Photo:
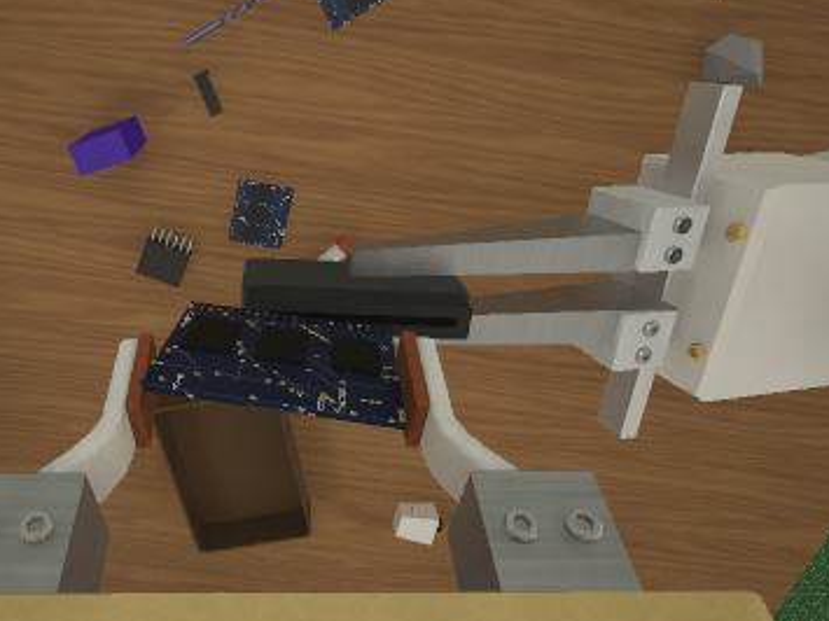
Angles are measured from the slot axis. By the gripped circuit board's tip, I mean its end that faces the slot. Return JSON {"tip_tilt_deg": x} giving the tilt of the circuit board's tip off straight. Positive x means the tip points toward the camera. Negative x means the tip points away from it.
{"tip_tilt_deg": -3}
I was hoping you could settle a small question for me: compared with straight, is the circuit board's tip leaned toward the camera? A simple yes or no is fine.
No
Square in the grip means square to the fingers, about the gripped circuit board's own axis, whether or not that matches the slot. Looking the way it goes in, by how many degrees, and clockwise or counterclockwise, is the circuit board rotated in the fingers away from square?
It's rotated 6° clockwise away from square.
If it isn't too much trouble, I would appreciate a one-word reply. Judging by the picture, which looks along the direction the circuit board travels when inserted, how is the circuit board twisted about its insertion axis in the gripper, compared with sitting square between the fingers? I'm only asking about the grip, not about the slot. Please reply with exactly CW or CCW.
CW
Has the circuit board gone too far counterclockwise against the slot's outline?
No
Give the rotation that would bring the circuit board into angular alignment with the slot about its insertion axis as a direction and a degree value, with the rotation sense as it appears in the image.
anticlockwise 3 deg
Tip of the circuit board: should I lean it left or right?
Left.
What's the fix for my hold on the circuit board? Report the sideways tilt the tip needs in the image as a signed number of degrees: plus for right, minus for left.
-6°
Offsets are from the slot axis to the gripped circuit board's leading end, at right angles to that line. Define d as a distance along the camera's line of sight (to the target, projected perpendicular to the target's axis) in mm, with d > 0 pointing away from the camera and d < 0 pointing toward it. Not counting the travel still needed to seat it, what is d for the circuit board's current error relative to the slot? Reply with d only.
-4.7
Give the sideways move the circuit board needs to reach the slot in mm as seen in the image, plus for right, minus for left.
+14.9 mm
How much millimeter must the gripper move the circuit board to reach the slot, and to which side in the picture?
14.9 mm to the right
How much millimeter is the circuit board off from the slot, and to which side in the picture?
14.9 mm to the left
